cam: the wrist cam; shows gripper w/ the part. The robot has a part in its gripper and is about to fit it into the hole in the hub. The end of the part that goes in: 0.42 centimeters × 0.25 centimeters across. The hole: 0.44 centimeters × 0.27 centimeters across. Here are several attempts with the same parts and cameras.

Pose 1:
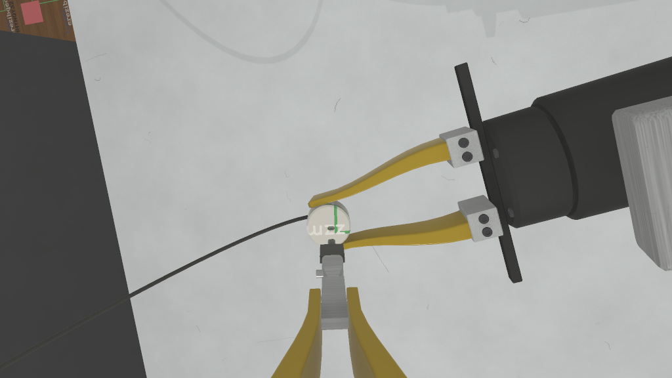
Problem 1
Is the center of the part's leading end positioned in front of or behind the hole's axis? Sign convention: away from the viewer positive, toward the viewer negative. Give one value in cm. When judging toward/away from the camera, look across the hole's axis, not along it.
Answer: 0.0
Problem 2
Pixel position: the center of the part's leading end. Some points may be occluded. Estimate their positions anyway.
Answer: (331, 241)
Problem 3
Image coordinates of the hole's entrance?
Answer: (331, 228)

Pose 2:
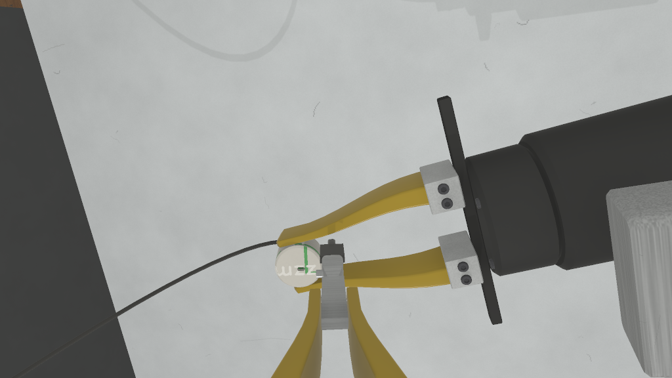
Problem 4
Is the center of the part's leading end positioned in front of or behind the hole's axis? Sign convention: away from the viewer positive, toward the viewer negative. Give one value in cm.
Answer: -1.9
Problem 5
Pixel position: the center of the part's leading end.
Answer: (331, 241)
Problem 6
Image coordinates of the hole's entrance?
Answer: (301, 269)

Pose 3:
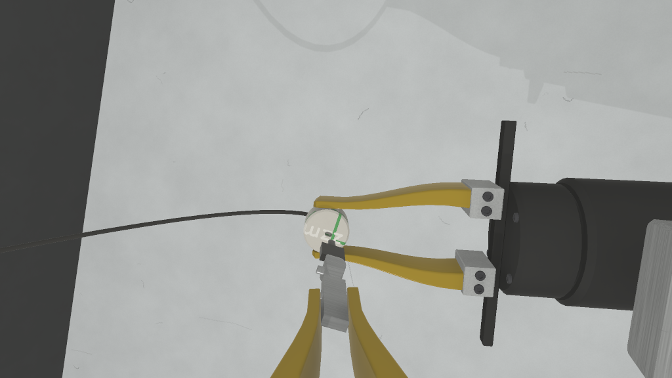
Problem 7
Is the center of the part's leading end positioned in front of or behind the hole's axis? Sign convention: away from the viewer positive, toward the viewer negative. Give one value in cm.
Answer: 0.0
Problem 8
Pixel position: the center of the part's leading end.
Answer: (331, 242)
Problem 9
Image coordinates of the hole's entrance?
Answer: (328, 234)

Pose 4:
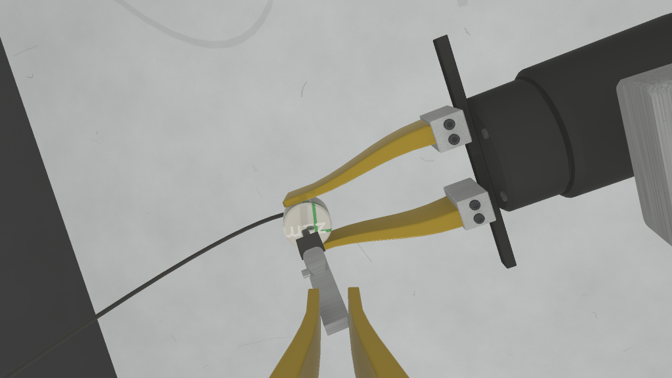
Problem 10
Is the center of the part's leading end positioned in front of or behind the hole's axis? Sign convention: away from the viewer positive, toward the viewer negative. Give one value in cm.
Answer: 0.0
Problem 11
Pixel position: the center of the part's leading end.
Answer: (305, 231)
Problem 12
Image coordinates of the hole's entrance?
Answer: (310, 228)
